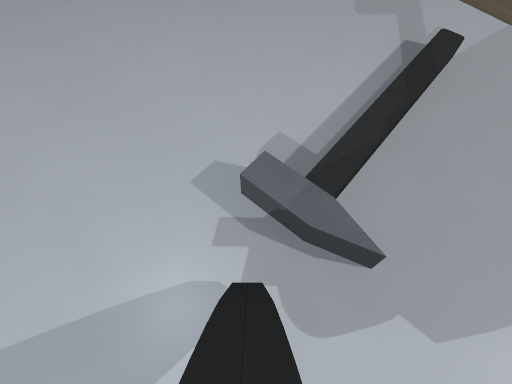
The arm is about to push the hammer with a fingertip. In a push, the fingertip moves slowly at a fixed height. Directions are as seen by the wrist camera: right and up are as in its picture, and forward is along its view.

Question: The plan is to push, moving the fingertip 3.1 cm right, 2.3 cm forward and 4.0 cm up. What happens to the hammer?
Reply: It slides along with almost no turn.

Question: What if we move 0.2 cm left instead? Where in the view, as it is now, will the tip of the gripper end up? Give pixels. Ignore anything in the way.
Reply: (243, 289)

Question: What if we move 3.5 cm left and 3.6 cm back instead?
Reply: (155, 318)
